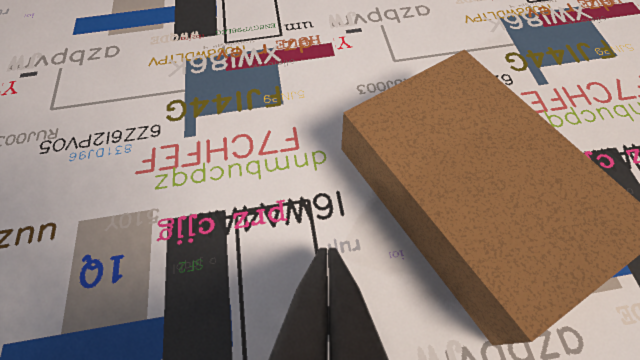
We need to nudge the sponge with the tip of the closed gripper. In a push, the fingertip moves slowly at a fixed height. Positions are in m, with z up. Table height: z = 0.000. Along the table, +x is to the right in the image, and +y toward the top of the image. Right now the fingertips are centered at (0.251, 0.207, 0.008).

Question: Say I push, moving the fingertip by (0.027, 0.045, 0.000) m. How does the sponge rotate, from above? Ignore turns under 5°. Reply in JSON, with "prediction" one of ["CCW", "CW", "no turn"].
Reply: {"prediction": "CW"}
